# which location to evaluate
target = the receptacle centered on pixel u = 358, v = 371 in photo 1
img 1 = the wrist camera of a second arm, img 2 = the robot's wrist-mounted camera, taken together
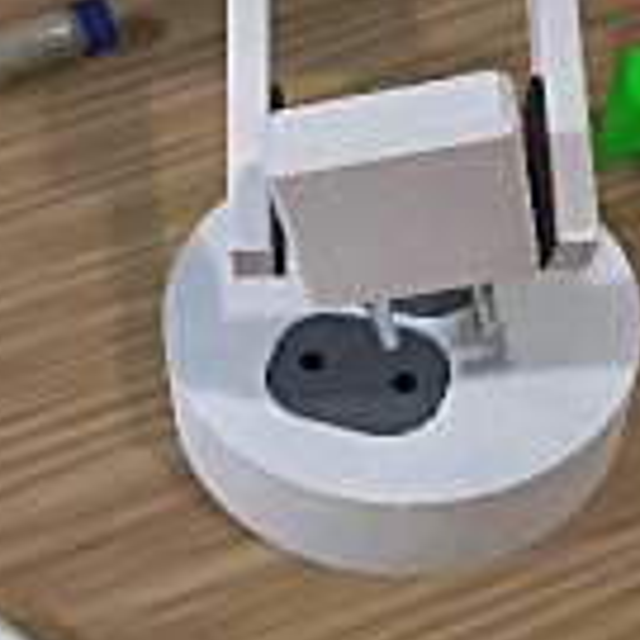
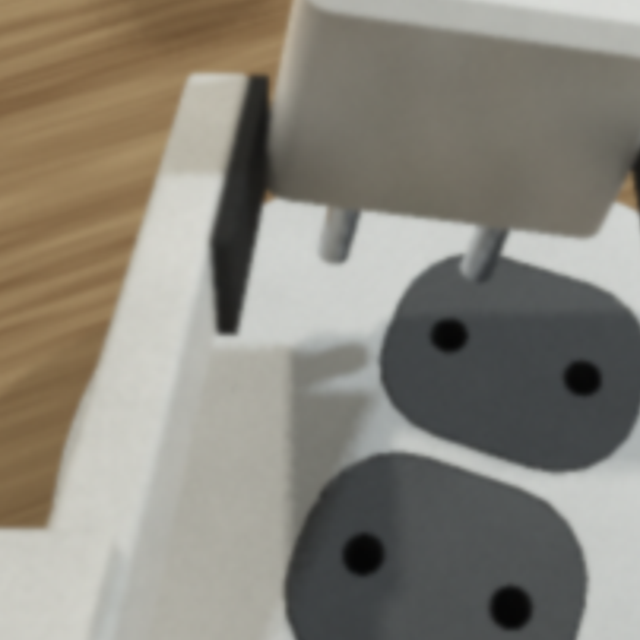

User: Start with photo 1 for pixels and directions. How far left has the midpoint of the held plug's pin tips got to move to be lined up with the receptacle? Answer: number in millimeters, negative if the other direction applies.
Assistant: 15.1
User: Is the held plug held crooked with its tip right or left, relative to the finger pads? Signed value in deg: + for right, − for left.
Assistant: 12
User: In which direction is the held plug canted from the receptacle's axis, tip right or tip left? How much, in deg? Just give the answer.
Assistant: 11° right
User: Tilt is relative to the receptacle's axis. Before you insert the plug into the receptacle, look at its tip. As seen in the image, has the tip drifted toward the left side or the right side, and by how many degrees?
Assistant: The right side, 11 degrees
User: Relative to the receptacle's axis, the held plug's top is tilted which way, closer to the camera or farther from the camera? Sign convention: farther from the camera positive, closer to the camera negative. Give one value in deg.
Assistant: -2
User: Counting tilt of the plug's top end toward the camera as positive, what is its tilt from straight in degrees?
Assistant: 2°
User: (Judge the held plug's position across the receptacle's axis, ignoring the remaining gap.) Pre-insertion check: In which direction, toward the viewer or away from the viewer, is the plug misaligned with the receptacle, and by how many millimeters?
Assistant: Toward the viewer, 3.3 mm
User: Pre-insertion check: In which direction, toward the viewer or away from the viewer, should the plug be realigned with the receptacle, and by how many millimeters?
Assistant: Away from the viewer, 3.3 mm
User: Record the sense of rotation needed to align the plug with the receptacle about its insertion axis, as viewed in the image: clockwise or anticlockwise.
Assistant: clockwise
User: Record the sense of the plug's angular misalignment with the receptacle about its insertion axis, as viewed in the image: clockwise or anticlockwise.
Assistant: anticlockwise
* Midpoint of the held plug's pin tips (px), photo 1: [438, 334]
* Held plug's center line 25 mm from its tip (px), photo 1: [416, 245]
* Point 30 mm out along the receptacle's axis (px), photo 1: [359, 267]
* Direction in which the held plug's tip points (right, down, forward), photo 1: [0.22, 0.57, 0.79]
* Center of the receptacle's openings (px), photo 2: [515, 356]
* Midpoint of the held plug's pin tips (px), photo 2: [405, 261]
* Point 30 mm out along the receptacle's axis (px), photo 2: [523, 232]
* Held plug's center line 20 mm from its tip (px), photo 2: [435, 171]
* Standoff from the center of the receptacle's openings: 16.1 mm
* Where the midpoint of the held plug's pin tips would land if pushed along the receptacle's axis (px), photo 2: [407, 325]
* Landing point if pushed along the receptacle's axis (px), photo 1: [434, 387]
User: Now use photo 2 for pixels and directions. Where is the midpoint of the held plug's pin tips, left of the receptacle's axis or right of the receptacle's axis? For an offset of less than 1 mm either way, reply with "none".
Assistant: Left
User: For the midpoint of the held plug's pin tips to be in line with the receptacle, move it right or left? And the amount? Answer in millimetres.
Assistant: 14.8 mm right
